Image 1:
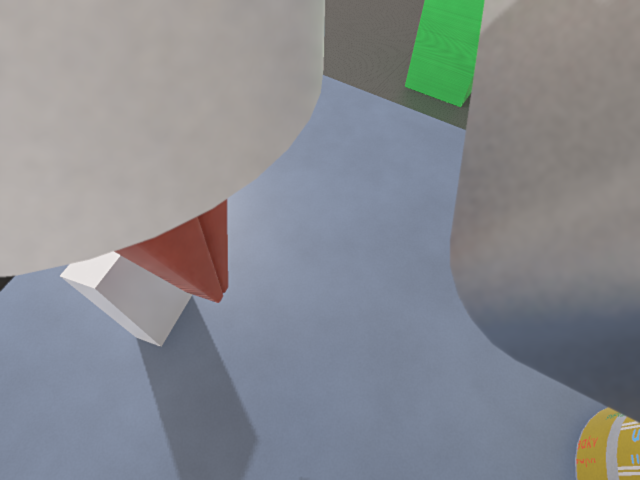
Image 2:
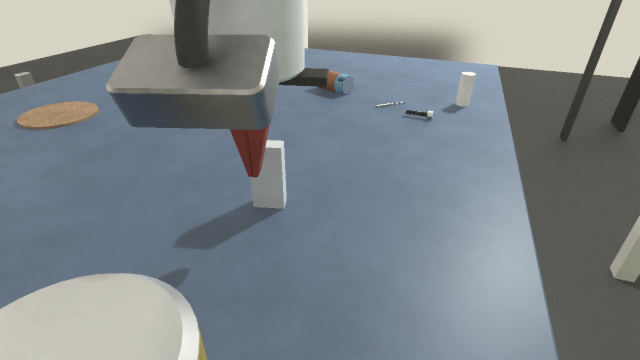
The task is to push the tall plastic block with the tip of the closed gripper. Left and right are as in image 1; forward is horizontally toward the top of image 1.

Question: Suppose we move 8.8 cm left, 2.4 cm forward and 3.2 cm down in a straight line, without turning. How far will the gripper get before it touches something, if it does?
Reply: About 2.7 cm
